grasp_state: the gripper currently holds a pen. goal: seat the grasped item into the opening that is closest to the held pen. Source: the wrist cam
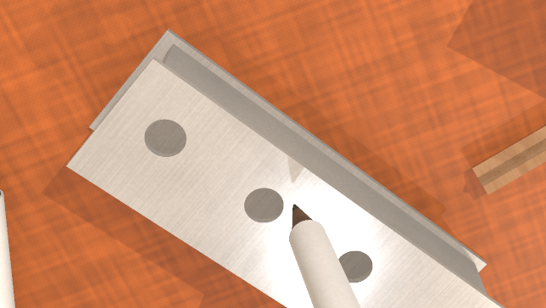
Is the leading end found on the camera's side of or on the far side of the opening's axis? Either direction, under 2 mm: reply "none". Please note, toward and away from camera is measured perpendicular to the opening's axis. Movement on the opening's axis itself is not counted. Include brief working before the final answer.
Leading end at [294, 205], opening at [264, 205]
Gap along the axis ≈ 6.1 mm
Pushed straight in, it lands at [294, 194]
Its miss has a component of 10.9 px towards the camera
Scale that way ≈ 3.42 px/mm
Offset = 10.9 / 3.42 = 3.2 mm
=> camera's side
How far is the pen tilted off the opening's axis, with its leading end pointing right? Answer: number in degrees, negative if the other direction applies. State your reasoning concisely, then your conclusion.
Leading end at [294, 205]
30 mm back along its center line: [320, 267]
If it were straight, that would be at [295, 270]
The difference has a component of 24.6 px right
At about 4.53 px/mm, that's 24.6 / 4.53 = 5.4 mm
Its tail end leans asin(5.4 / 30) = 10° that way, so its leading end points left
=> -10
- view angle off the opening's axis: 28 degrees
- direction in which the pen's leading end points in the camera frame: [-0.30, -0.33, 0.90]
